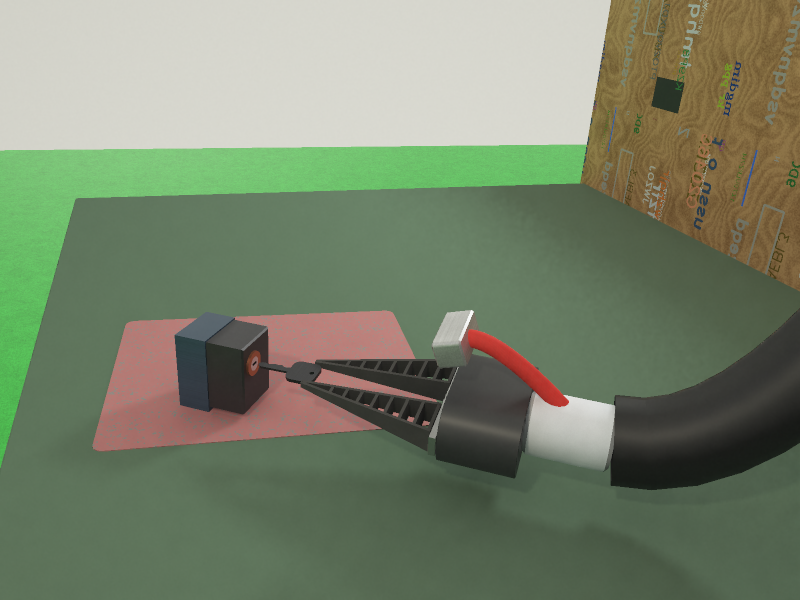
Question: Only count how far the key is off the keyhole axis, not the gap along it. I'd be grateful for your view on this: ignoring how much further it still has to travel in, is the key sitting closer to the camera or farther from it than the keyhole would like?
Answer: closer

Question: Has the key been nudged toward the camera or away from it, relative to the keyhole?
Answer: Toward it

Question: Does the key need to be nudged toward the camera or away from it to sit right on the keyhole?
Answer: Away from it
